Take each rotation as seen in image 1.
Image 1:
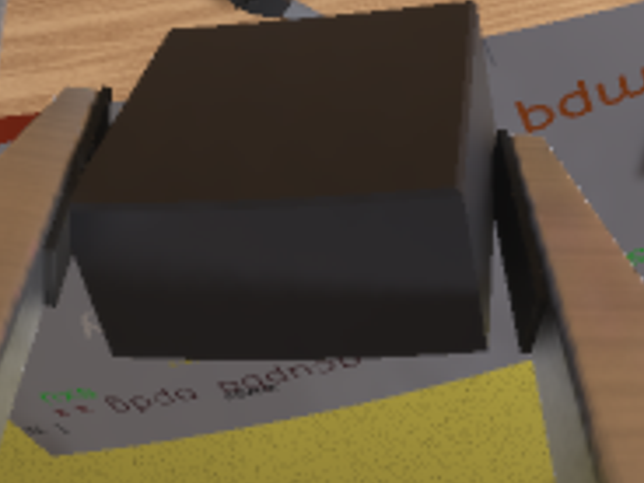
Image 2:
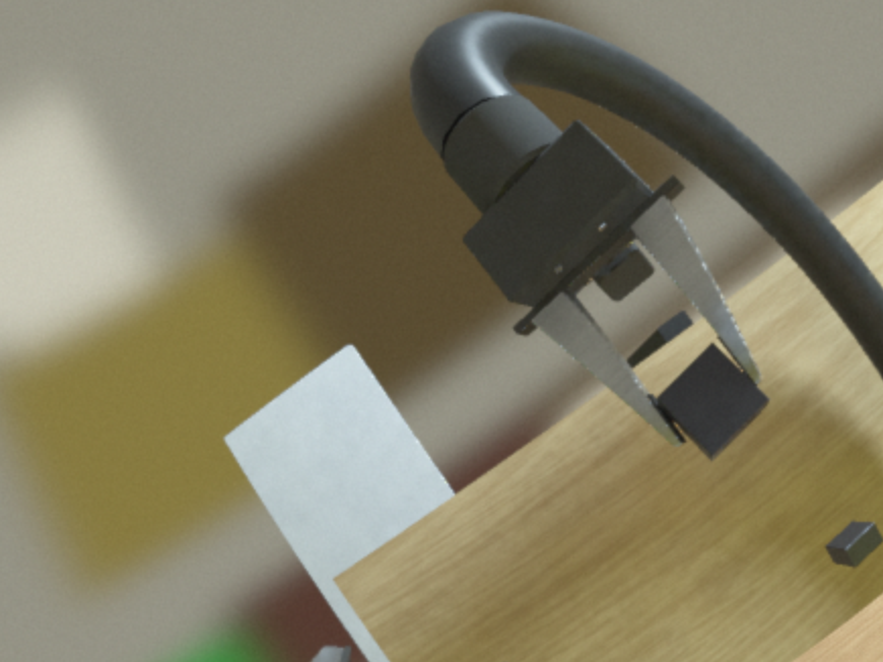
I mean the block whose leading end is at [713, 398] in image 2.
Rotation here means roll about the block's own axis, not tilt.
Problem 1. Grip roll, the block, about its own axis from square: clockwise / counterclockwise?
Clockwise

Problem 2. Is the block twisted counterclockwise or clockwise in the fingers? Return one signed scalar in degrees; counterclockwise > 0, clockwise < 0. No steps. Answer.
-9

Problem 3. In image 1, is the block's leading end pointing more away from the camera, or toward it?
Away
